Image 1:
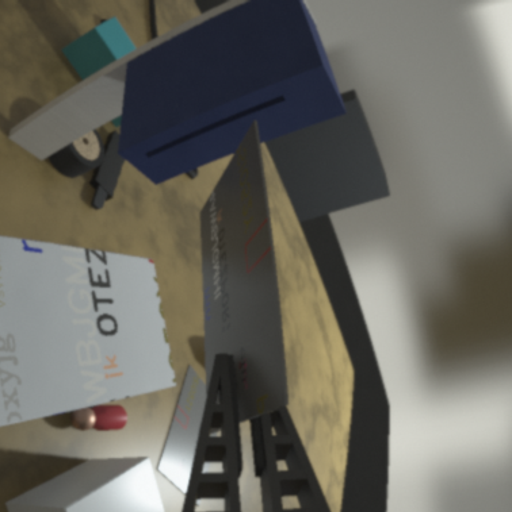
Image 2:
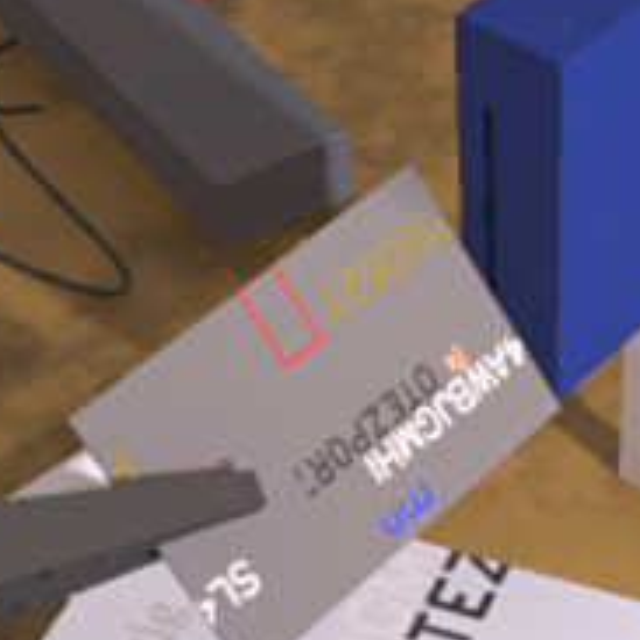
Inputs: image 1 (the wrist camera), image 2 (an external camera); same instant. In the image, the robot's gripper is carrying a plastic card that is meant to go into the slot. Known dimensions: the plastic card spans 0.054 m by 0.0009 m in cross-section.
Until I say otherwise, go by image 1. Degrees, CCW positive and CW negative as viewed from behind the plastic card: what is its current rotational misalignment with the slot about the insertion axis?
41°

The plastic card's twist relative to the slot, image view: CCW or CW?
CCW
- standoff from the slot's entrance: 0.0132 m
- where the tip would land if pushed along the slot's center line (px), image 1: (222, 144)
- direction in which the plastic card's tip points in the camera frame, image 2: [0.62, -0.59, 0.52]
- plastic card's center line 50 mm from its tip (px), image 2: (305, 435)
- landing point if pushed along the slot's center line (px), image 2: (530, 252)
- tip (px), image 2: (486, 288)

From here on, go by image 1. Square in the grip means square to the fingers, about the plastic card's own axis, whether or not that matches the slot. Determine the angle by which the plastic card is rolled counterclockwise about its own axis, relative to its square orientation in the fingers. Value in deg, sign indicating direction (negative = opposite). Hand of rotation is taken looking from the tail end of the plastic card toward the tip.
-15
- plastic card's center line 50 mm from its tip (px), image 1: (234, 302)
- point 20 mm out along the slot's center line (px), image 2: (421, 280)
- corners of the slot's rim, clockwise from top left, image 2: (481, 104), (493, 109), (496, 339), (486, 334)

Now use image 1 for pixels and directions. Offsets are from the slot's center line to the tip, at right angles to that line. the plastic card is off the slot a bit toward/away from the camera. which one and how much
away, 9.4 mm

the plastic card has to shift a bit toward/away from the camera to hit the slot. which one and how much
toward, 9.4 mm
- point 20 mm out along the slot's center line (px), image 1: (213, 170)
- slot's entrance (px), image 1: (211, 127)
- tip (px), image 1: (224, 171)
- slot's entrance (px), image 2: (489, 227)

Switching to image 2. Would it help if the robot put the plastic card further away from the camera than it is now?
Yes
